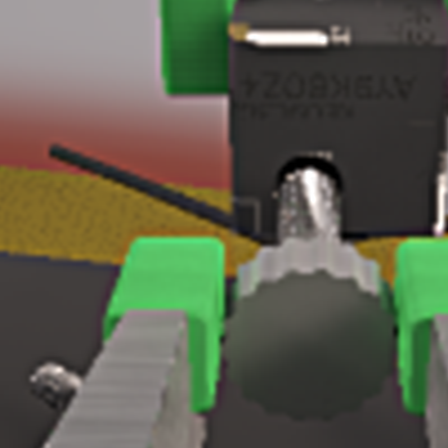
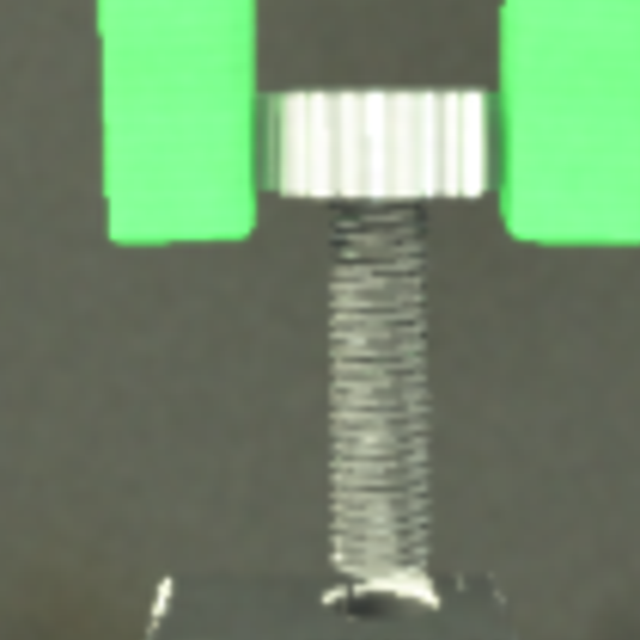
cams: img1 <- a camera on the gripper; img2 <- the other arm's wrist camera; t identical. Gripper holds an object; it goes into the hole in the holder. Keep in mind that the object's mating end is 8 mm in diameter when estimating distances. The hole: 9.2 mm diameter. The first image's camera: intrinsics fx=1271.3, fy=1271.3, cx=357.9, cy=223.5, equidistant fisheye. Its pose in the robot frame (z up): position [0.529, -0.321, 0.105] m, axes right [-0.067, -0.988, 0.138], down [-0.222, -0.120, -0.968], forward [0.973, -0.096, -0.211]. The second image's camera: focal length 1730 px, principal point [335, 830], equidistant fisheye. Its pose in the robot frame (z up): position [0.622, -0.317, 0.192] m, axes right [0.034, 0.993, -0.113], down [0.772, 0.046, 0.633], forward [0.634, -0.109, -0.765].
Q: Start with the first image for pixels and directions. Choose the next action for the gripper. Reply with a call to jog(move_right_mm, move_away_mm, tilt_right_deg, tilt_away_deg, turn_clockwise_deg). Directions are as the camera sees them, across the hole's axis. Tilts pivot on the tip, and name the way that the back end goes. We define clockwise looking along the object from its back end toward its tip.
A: jog(0.0, 0.0, 0, 0, 0)
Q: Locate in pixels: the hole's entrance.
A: [308, 186]
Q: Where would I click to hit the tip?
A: [308, 196]
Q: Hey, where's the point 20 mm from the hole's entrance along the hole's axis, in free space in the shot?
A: [308, 256]
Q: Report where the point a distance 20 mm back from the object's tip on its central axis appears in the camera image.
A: [309, 268]
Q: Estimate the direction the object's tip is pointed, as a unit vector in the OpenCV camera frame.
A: [-0.04, -0.45, 0.89]
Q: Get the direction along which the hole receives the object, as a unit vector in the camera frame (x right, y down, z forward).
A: [-0.03, -0.44, 0.89]
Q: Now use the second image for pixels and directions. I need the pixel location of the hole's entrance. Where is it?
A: [380, 600]
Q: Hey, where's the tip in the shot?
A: [380, 564]
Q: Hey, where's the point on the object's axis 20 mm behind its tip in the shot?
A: [379, 318]
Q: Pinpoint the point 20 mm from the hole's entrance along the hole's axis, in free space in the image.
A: [380, 357]
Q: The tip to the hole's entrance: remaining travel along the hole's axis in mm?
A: 3.0 mm
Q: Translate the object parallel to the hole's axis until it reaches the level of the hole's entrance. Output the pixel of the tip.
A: [380, 599]
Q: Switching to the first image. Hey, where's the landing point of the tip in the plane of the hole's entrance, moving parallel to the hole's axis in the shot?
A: [308, 186]
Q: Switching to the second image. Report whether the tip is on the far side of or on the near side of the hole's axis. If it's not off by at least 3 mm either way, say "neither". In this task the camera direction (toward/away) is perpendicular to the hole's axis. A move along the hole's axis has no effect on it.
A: neither
